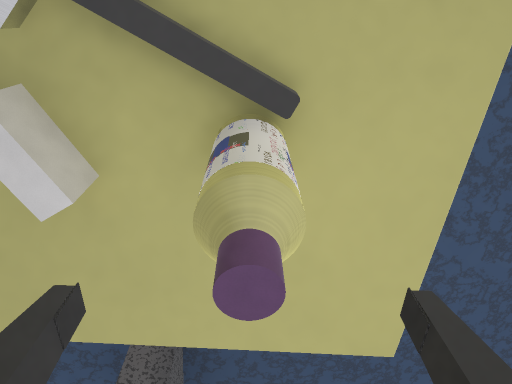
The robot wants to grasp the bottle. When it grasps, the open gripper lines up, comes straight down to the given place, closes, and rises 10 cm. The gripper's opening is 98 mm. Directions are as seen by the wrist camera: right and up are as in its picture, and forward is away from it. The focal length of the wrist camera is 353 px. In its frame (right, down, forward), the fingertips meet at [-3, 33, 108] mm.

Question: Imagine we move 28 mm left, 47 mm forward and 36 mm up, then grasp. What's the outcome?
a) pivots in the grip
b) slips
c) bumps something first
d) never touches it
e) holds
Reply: d
